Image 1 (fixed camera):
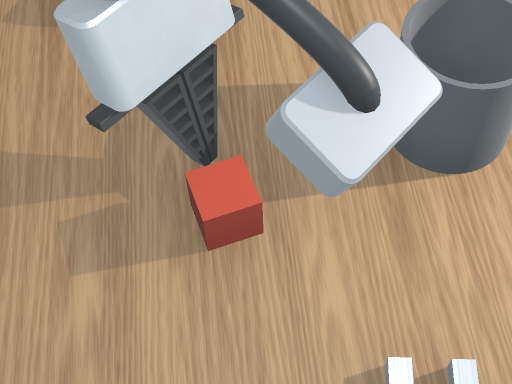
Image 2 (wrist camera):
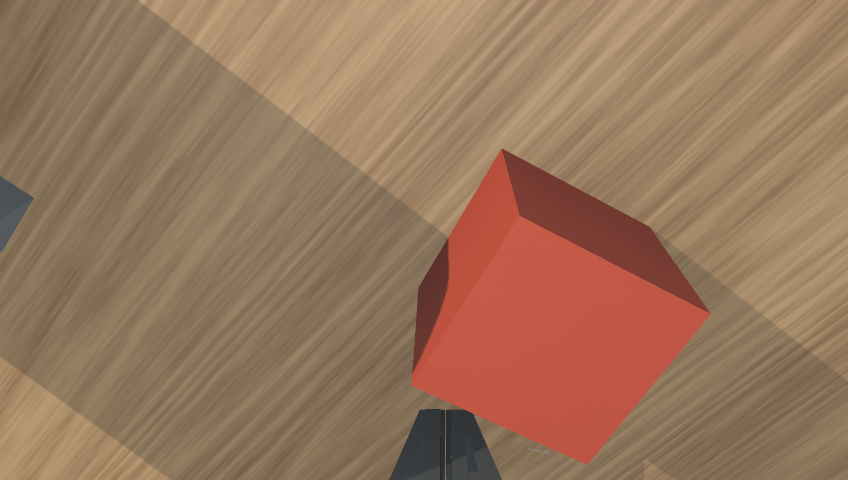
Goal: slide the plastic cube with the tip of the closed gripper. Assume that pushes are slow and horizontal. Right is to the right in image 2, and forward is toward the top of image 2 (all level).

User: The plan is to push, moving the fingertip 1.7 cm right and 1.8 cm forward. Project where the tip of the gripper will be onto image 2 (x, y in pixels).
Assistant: [536, 354]

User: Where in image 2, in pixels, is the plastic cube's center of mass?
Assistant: [542, 298]

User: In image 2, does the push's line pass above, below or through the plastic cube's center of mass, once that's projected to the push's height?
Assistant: Below it

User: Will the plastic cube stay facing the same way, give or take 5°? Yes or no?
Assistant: No

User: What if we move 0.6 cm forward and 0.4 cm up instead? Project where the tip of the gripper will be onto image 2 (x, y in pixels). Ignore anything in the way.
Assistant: [446, 415]
